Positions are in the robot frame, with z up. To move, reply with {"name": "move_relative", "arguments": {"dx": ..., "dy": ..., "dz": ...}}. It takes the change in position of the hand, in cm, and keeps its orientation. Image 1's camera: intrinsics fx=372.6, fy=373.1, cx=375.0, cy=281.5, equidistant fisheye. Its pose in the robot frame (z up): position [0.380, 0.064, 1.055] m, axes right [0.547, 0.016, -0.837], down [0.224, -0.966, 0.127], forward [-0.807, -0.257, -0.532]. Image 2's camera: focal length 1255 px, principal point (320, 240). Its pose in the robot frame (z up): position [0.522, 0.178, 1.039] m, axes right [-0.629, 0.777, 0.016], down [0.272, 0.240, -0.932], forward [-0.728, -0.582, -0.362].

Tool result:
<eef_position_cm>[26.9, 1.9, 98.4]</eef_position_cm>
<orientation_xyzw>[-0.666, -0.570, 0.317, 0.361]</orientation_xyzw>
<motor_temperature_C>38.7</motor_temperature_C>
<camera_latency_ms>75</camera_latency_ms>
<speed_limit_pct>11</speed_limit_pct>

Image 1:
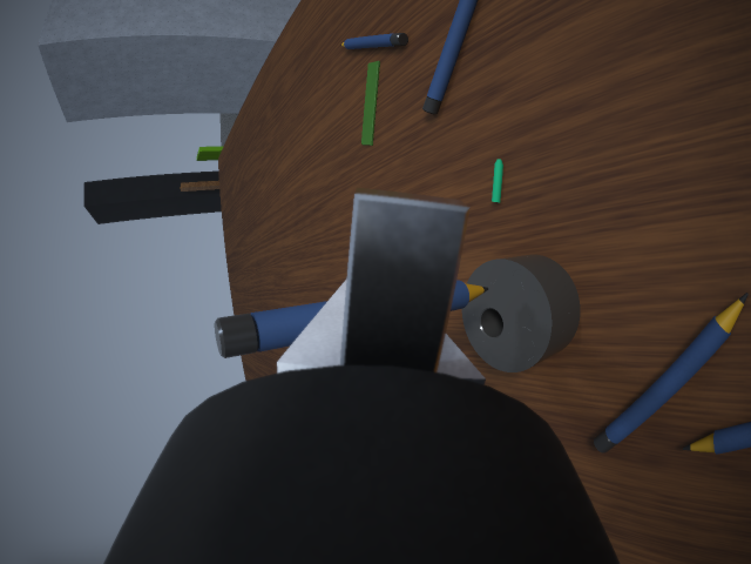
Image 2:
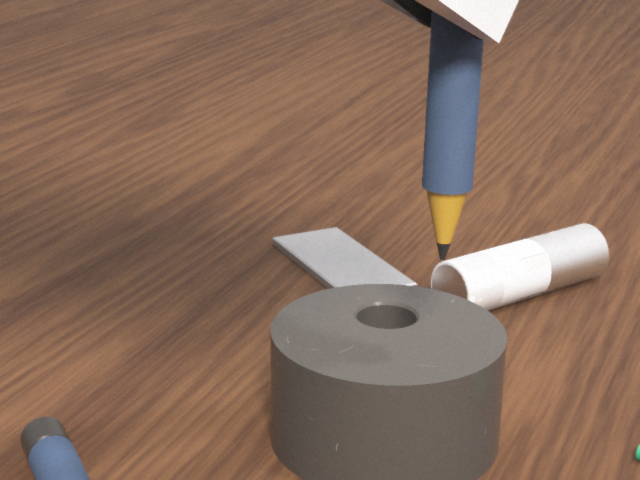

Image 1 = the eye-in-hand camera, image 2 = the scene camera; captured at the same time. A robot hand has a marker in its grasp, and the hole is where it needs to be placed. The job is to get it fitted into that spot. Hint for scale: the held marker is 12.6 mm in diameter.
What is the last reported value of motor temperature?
38.7 C

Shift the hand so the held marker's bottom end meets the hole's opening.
{"name": "move_relative", "arguments": {"dx": -2.0, "dy": -3.1, "dz": -3.2}}

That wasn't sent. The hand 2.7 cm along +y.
{"name": "move_relative", "arguments": {"dx": 0.0, "dy": 2.7, "dz": 0.0}}
